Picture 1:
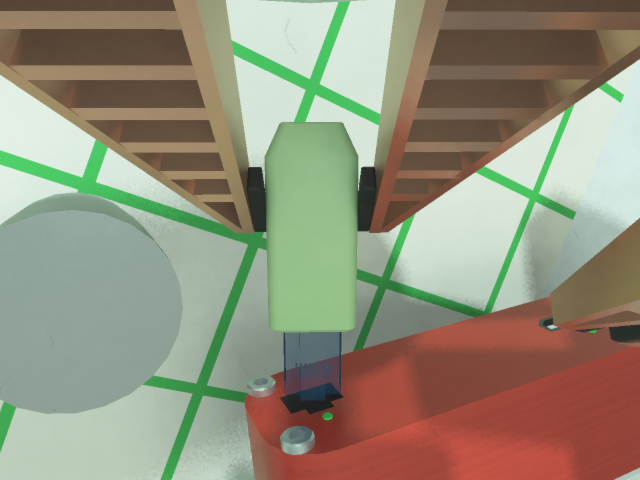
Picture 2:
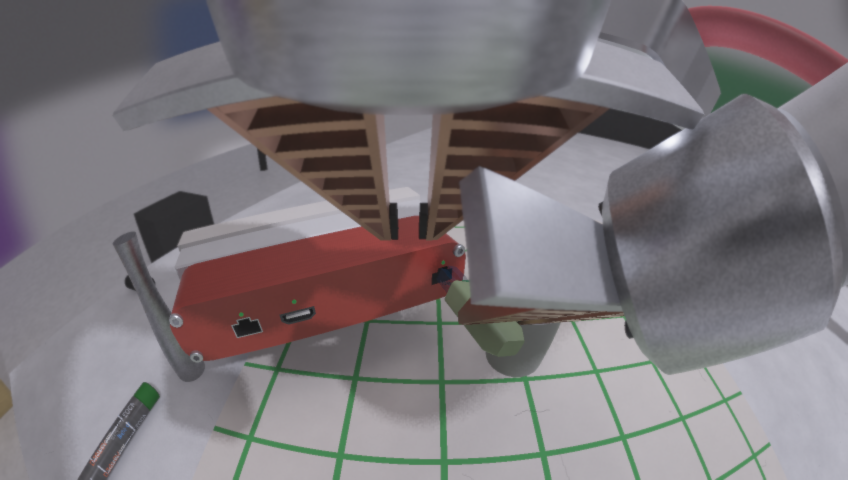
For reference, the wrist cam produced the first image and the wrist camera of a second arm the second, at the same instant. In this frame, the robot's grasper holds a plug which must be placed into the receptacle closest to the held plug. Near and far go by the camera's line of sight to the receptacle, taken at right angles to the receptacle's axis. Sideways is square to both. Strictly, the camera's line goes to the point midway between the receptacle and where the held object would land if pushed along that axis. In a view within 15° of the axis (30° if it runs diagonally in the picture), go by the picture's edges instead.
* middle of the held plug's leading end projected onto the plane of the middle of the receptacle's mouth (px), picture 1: (314, 405)
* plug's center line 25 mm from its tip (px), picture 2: (473, 304)

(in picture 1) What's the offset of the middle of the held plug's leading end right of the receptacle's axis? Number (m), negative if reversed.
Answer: +0.0005

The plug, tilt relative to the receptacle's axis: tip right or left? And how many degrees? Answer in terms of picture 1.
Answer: 5° left

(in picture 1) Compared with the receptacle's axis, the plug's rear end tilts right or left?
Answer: right
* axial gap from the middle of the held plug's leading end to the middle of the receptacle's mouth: 0.0043 m
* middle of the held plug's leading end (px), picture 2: (448, 275)
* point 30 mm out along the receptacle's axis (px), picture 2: (475, 310)
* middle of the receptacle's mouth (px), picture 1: (311, 397)
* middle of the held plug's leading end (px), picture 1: (312, 387)
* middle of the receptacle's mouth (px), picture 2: (442, 276)
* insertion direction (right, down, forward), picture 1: [0.08, 0.96, 0.26]
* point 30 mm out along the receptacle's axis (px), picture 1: (298, 267)

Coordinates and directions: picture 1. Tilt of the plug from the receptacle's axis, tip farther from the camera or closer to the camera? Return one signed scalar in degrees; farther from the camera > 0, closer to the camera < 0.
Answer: 0
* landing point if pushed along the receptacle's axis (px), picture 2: (443, 271)

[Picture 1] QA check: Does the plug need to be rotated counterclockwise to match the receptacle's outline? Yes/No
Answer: Yes

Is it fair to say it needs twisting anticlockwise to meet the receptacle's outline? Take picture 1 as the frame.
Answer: Yes

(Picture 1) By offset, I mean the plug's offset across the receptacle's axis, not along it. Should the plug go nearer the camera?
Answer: No

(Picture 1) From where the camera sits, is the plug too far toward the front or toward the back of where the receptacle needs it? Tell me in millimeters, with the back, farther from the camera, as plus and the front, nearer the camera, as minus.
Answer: -3.3 mm
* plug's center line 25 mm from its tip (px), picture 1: (312, 274)
